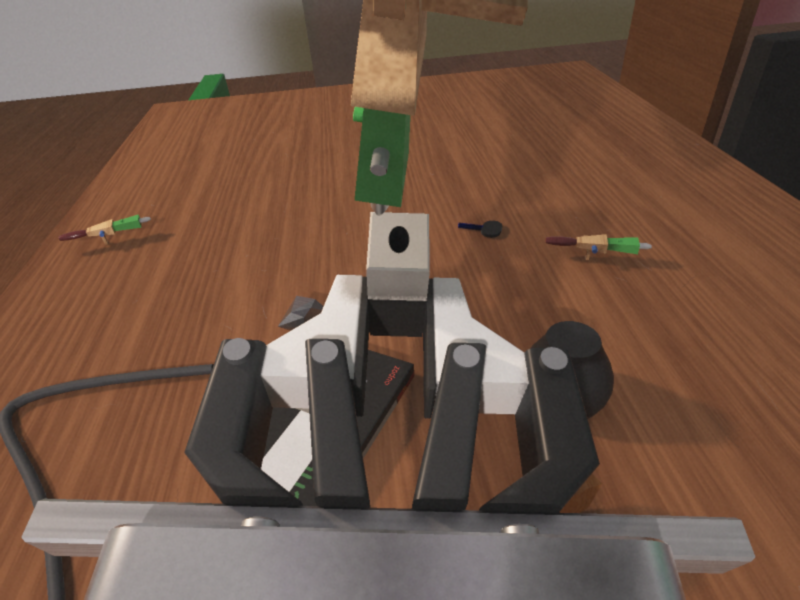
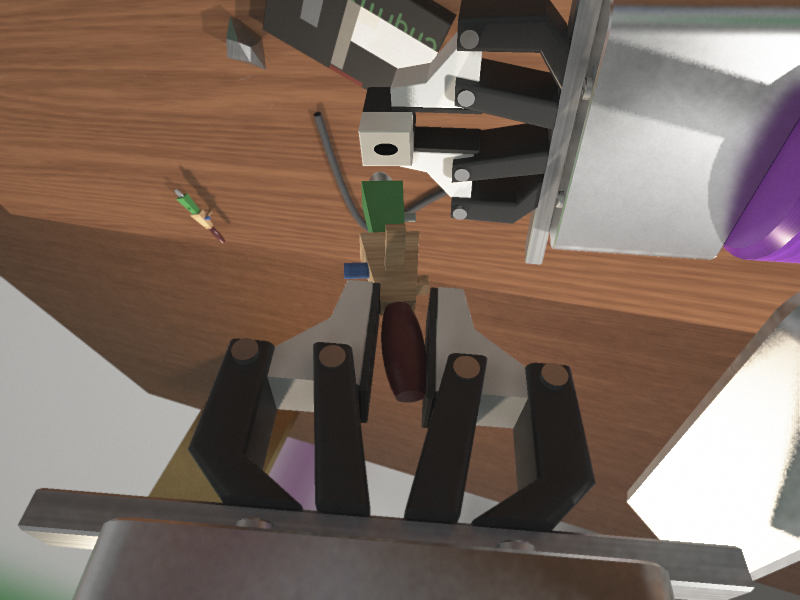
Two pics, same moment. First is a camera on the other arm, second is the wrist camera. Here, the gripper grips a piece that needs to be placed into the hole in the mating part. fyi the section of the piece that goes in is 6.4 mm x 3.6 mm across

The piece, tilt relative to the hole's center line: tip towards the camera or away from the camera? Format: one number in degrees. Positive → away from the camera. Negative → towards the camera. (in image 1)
10
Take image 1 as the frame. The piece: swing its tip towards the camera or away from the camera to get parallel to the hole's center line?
Towards
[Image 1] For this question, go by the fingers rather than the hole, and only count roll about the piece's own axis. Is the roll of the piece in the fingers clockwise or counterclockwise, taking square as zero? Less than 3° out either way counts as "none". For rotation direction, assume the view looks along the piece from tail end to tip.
none
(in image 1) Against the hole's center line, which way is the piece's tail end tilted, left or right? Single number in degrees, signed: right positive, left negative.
3
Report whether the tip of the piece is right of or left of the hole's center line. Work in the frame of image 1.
Left
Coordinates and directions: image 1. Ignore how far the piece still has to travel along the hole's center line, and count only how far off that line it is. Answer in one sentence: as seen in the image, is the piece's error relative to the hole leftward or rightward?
Its error is leftward.
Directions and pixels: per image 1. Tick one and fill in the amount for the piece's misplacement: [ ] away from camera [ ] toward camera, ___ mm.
Away from camera, 1.5 mm
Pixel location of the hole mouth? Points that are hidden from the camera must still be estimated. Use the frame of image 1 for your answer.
[398, 239]
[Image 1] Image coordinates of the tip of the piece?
[379, 207]
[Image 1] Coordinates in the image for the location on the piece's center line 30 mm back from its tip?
[390, 68]
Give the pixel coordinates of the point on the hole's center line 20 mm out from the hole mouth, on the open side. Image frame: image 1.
[401, 153]
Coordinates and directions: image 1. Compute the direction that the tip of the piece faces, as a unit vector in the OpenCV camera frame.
[-0.08, 0.41, 0.91]
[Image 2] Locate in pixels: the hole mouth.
[385, 149]
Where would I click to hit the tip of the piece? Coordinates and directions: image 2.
[379, 174]
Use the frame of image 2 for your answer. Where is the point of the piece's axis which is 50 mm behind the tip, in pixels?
[397, 307]
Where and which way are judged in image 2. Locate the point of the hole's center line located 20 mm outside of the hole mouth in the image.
[379, 195]
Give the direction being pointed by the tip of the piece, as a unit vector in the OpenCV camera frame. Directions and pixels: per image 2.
[-0.10, -0.72, 0.69]
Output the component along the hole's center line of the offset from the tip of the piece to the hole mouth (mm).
6.7 mm
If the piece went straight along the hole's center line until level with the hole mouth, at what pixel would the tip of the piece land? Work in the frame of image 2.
[381, 160]
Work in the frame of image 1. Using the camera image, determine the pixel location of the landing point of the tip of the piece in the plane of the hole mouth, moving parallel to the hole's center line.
[380, 233]
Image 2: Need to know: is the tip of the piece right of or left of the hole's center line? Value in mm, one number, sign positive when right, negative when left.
-0.7
